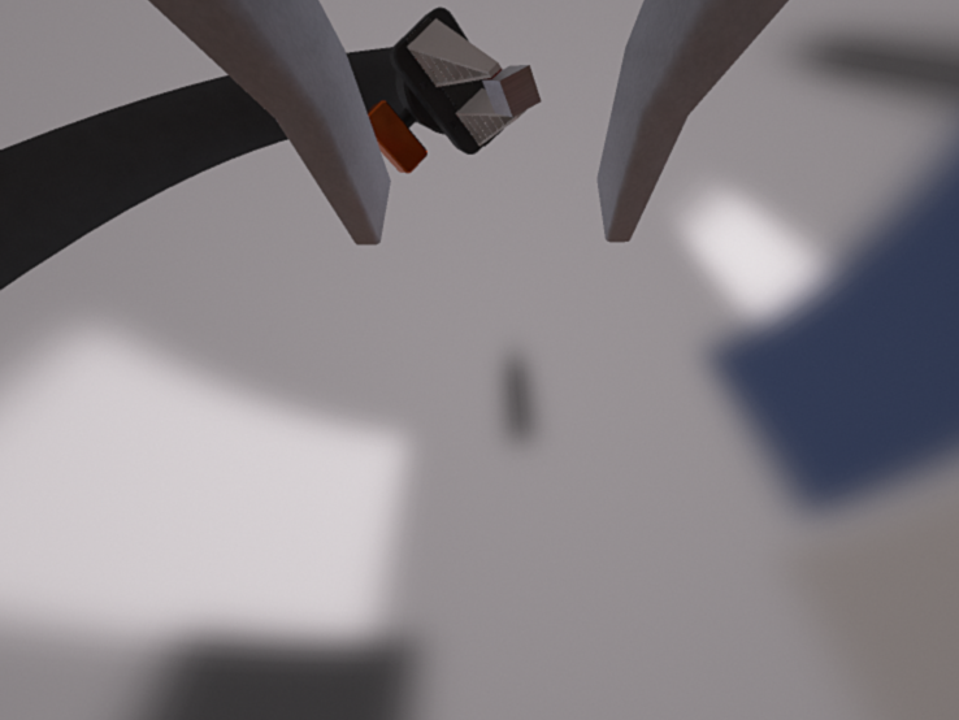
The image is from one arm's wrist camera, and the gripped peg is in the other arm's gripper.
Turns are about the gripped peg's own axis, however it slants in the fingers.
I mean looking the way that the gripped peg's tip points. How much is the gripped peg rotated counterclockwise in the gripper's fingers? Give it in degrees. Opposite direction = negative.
14
